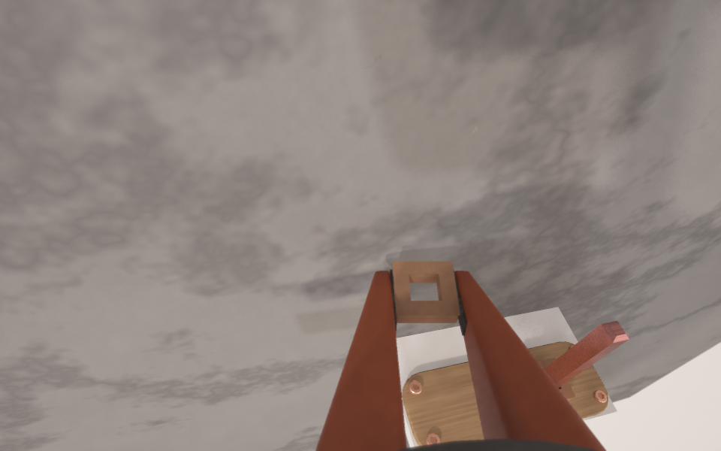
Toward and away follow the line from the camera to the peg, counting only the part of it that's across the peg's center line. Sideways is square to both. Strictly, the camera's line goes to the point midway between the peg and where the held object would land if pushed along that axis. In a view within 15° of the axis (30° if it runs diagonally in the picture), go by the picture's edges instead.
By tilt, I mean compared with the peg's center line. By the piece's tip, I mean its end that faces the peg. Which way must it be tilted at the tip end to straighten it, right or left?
left

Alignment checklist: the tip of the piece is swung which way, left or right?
right

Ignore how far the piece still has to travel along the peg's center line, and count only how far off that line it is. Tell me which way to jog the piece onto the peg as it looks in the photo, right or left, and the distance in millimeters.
Right, 43.0 millimeters

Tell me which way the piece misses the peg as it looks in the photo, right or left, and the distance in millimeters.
Left, 43.0 millimeters

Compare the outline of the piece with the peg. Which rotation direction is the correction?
Counterclockwise

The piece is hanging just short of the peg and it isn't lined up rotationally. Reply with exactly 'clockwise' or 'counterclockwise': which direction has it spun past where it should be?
clockwise

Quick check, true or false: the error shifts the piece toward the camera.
True

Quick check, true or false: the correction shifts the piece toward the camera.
False
